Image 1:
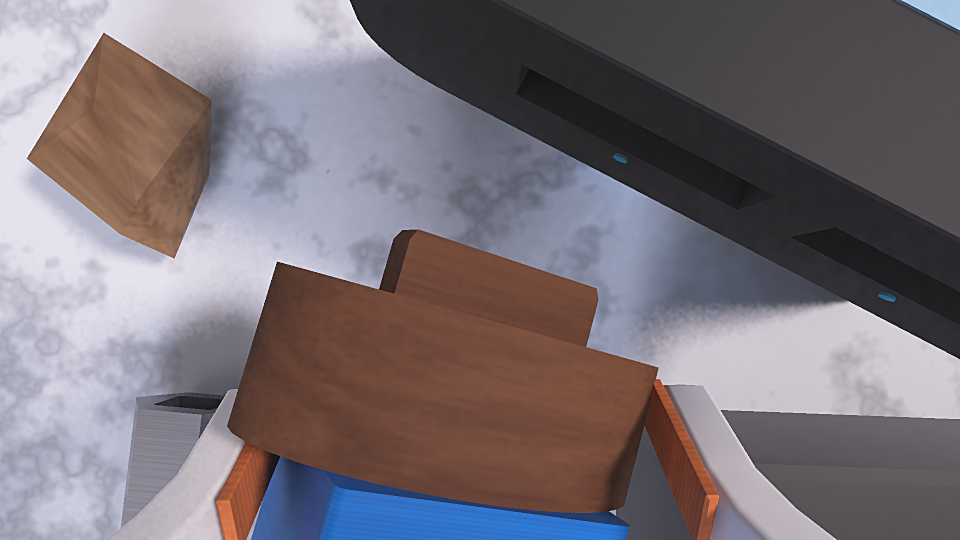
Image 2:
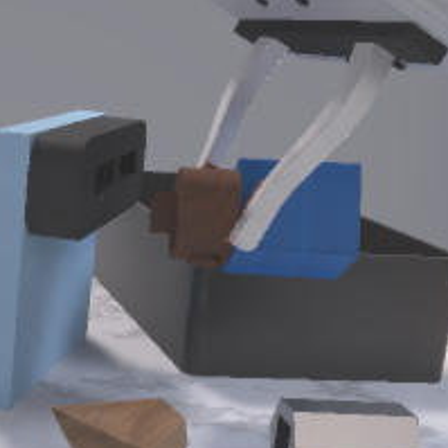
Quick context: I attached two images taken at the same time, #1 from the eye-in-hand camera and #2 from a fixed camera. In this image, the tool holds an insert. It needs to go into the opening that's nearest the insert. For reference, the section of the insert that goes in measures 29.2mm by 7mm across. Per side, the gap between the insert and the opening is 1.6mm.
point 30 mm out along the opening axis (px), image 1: (522, 361)
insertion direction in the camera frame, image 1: [0.47, -0.88, 0.05]
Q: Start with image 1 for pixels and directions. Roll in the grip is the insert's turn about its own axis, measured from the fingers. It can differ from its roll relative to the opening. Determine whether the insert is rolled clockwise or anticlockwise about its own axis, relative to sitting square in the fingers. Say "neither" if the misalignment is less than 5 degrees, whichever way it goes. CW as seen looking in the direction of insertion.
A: clockwise
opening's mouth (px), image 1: (636, 141)
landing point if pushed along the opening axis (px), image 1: (568, 135)
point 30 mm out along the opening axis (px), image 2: (186, 185)
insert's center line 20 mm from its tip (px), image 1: (463, 402)
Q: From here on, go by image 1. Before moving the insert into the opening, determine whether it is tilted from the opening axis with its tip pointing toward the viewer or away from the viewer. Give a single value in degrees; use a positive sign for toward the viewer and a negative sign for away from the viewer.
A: -1
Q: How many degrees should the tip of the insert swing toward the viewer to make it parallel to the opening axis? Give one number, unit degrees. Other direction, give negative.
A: 1
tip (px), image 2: (151, 212)
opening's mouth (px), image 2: (105, 176)
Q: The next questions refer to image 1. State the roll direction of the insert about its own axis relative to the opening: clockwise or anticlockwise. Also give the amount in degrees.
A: 25 degrees clockwise
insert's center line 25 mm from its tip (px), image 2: (221, 216)
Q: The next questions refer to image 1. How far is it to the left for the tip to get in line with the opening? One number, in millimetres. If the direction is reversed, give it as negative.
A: -8
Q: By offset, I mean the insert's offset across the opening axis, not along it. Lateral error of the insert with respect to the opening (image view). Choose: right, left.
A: Left
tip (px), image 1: (502, 260)
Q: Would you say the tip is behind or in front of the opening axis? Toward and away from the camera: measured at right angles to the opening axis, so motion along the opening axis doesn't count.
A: behind
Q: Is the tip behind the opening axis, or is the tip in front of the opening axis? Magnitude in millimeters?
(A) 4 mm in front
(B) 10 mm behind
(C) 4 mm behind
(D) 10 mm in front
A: B
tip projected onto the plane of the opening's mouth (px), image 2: (98, 206)
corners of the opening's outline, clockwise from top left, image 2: (96, 166), (116, 158), (113, 184), (93, 195)
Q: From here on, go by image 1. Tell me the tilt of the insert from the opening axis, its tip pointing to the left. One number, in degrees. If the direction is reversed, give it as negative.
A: 12
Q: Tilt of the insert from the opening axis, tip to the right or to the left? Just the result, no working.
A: left
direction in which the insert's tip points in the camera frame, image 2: [-0.99, -0.07, 0.11]
